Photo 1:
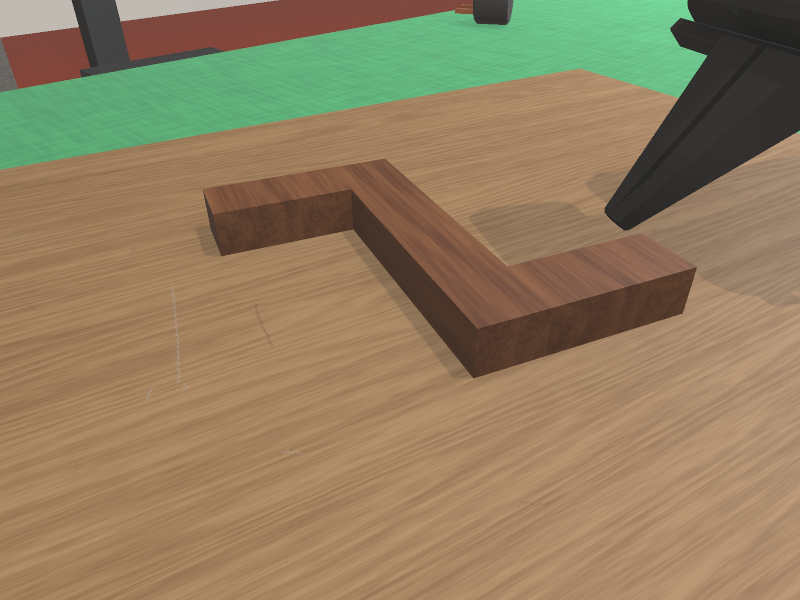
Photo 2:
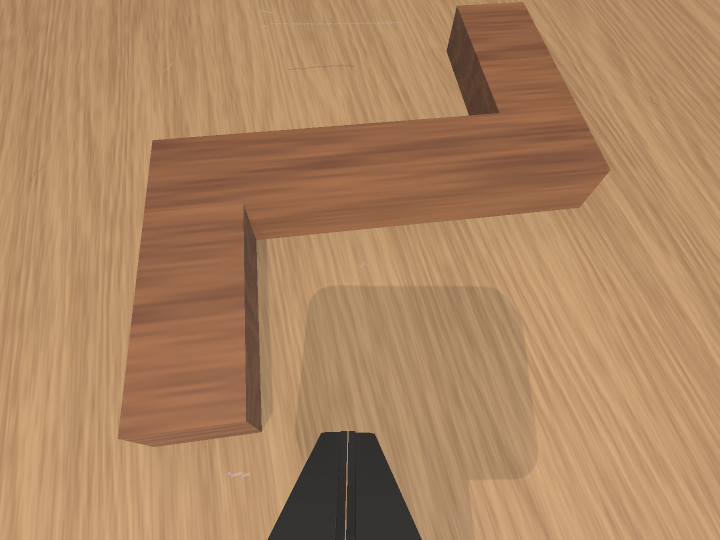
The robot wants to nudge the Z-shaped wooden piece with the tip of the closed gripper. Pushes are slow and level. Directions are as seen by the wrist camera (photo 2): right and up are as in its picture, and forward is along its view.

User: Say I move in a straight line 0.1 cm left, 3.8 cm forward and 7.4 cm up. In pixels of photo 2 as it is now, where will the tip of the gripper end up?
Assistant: (346, 132)

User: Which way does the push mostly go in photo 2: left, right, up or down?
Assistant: up

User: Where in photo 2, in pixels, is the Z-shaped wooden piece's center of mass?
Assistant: (378, 176)

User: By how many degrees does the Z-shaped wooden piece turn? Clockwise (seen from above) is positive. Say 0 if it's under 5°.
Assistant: 12
